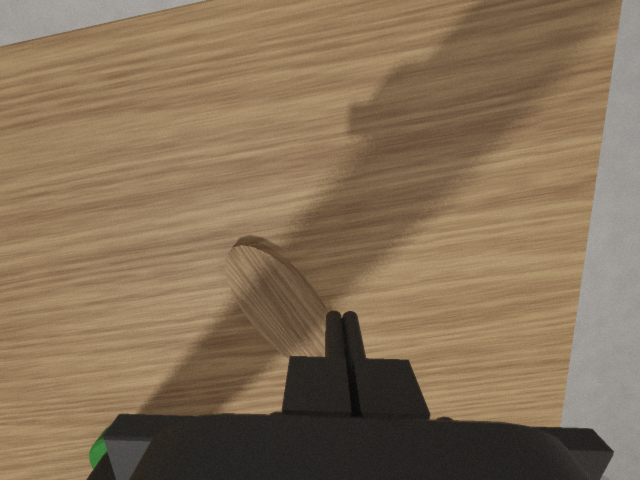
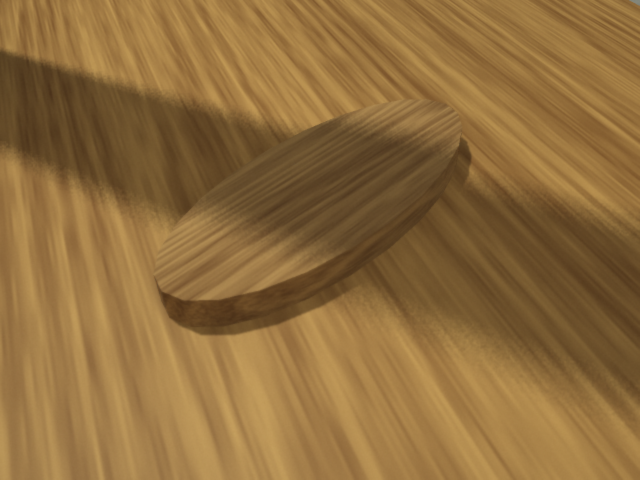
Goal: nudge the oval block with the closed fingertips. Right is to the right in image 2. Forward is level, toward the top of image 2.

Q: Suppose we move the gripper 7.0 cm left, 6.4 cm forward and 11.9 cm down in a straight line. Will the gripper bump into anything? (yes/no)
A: no
